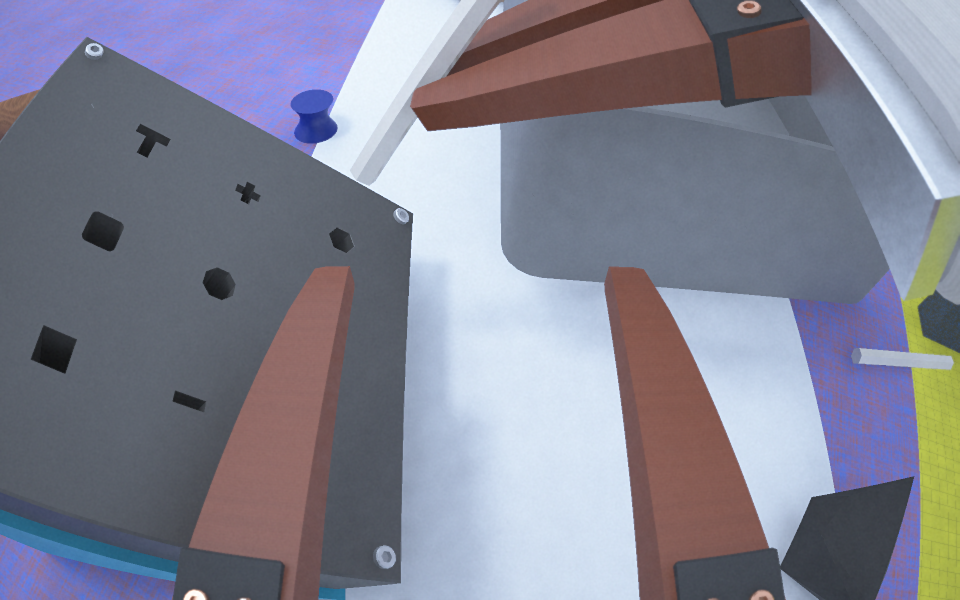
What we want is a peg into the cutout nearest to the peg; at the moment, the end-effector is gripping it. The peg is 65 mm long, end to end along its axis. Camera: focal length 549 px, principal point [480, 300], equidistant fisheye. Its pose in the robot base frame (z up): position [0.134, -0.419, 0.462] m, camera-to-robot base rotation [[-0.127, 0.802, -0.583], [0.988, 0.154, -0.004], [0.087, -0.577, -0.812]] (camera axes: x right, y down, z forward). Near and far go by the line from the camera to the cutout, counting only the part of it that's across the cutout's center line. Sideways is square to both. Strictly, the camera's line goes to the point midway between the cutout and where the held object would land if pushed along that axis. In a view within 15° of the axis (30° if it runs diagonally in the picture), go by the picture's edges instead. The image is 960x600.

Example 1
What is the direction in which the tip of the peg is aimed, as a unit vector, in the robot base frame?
[0.23, -0.47, -0.85]
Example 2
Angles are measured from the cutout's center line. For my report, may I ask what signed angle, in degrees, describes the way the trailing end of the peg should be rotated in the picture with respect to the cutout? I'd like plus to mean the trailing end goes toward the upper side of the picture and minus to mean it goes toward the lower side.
-10.7°
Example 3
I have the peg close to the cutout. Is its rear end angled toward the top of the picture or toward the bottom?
Top
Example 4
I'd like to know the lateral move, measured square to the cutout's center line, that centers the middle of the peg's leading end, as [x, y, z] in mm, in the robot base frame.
[-0.7, 6.7, -5.3]
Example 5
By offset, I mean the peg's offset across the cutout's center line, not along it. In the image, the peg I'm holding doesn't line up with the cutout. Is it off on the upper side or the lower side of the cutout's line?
upper
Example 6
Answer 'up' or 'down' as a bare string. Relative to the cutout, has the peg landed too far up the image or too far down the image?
up
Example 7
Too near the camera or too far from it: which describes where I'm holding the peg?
Too near the camera.
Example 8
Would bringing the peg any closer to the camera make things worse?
Yes
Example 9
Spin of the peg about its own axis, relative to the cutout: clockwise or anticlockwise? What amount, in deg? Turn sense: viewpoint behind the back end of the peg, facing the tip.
Anticlockwise, 1.3 degrees
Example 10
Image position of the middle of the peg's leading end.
[362, 175]
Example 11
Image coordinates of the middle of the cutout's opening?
[341, 240]
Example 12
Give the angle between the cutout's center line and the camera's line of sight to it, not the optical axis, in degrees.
46.9 degrees
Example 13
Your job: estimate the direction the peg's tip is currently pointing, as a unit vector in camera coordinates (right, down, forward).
[-0.56, 0.61, 0.56]
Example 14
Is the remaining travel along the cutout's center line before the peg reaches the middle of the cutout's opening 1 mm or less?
No
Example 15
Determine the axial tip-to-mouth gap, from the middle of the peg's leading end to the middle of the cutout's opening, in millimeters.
23 mm
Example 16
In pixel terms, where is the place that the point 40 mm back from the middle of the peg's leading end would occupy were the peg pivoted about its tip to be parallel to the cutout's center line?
[473, 67]
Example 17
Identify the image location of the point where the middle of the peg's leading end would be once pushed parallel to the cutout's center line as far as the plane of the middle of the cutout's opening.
[315, 225]
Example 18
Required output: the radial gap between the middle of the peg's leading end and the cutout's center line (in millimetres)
9 mm
